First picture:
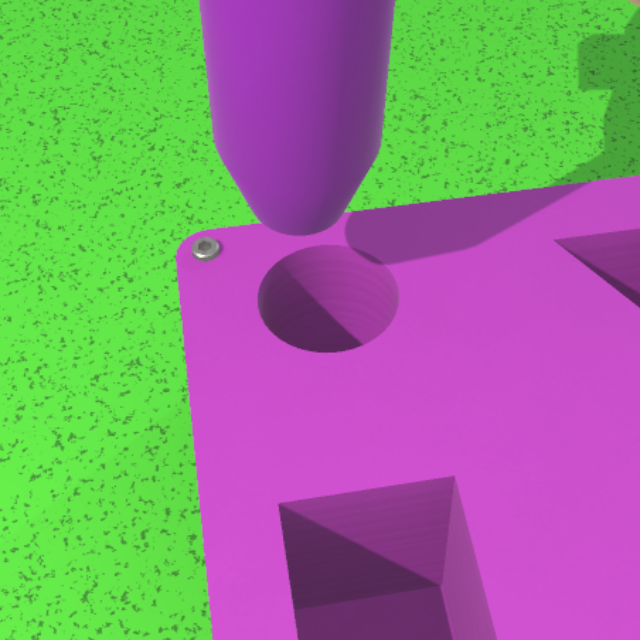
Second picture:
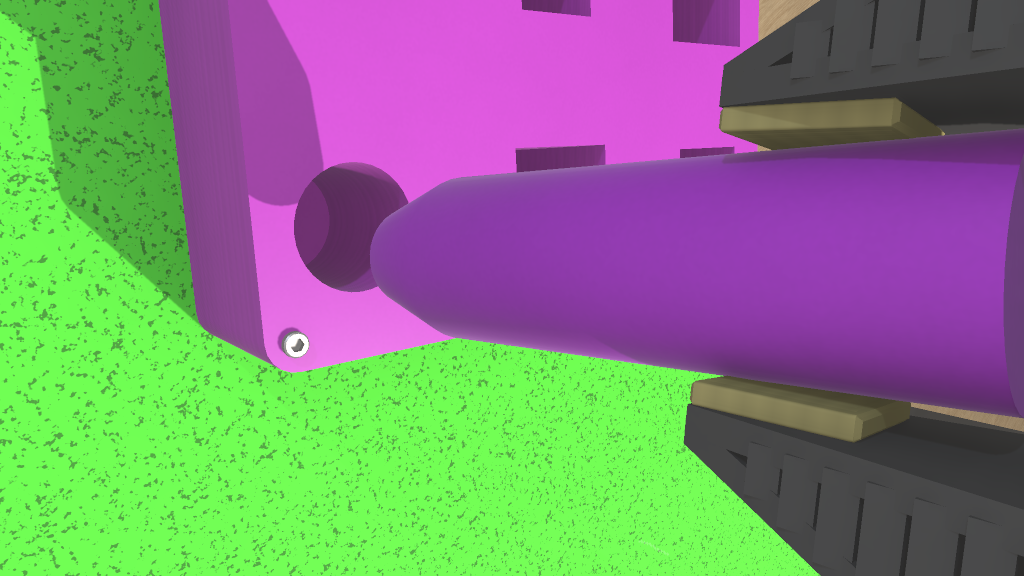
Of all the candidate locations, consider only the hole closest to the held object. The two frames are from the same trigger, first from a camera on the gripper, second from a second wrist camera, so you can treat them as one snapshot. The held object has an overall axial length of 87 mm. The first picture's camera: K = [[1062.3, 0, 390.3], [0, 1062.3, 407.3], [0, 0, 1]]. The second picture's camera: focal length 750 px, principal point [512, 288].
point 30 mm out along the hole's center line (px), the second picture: [441, 235]

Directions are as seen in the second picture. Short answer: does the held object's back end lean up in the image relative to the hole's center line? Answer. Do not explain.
yes

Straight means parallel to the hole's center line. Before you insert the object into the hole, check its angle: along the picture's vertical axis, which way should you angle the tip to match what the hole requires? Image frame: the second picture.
Up
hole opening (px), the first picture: [328, 296]

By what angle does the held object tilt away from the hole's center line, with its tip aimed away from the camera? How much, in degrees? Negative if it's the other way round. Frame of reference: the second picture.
-7

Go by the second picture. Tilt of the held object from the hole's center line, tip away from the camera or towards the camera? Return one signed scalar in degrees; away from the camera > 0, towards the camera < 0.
-7
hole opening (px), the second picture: [356, 227]
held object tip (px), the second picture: [409, 256]
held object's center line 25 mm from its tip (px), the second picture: [515, 259]
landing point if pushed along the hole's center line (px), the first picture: [306, 290]
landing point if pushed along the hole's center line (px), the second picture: [348, 247]
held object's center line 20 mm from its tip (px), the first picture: [298, 105]
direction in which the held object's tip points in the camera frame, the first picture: [-0.07, 0.47, 0.88]
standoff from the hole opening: 23 mm
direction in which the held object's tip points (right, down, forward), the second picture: [-0.71, -0.05, 0.70]

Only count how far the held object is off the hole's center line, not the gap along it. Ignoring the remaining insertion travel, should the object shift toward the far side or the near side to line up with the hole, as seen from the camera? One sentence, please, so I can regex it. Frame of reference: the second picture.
It should shift toward the far side.
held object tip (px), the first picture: [298, 195]
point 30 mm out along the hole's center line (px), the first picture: [321, 167]
